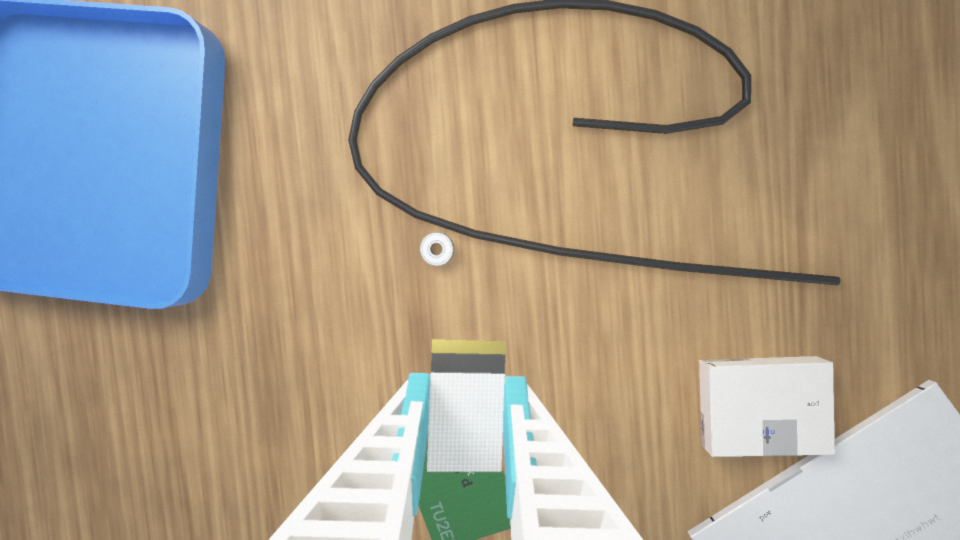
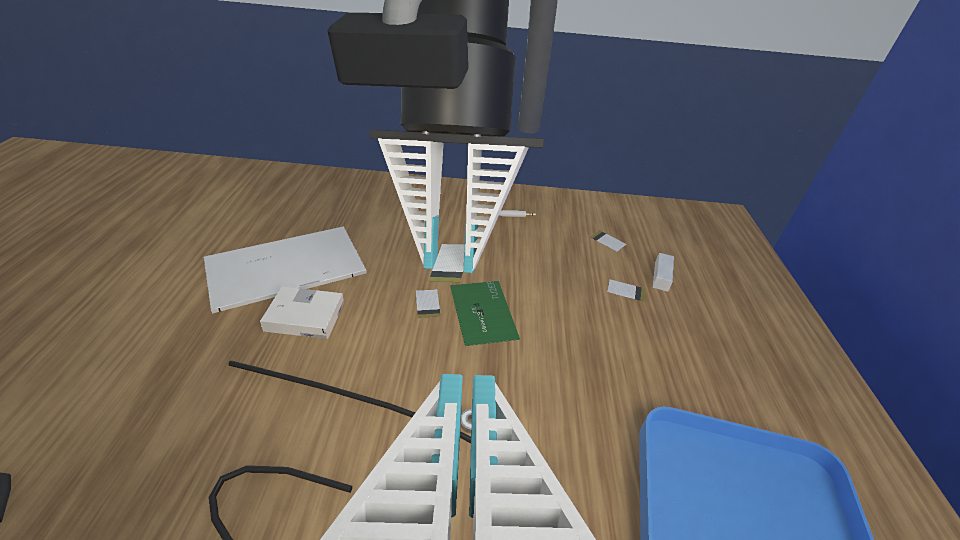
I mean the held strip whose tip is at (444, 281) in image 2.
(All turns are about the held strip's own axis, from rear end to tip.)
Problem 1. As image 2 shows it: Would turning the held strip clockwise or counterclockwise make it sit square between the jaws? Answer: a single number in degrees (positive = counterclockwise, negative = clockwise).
-4.8
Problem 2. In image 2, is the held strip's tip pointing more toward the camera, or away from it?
Toward
